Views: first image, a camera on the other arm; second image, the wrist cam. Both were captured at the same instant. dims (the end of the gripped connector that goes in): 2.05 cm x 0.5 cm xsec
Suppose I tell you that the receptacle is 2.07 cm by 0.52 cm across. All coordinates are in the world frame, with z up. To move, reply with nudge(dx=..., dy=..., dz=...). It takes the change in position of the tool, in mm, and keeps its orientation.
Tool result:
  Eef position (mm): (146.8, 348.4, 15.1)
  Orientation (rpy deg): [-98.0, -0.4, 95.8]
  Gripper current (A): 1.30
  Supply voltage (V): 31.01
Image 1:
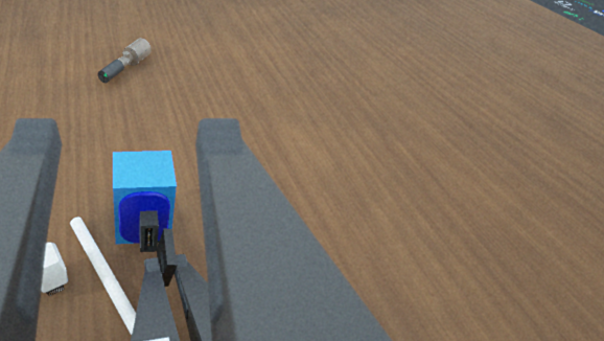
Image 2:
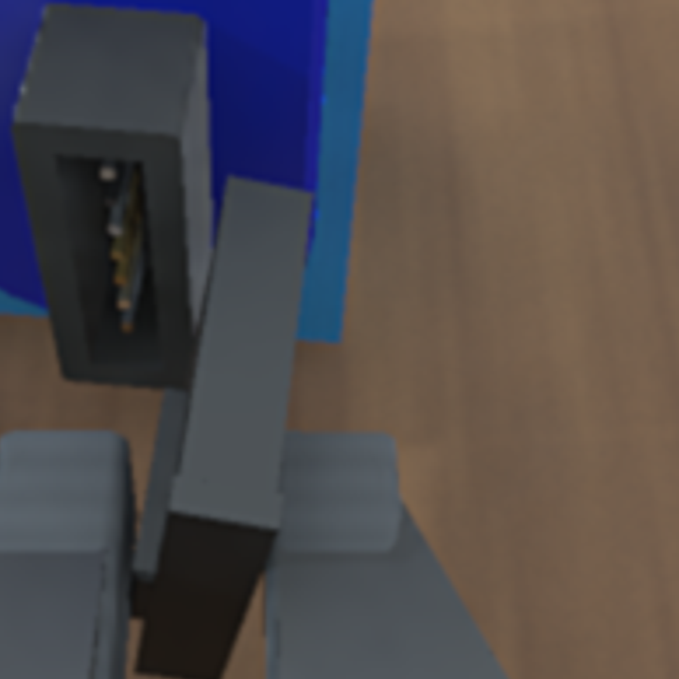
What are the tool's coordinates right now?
(146.8, 348.4, 15.1)
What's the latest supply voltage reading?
31.01 V
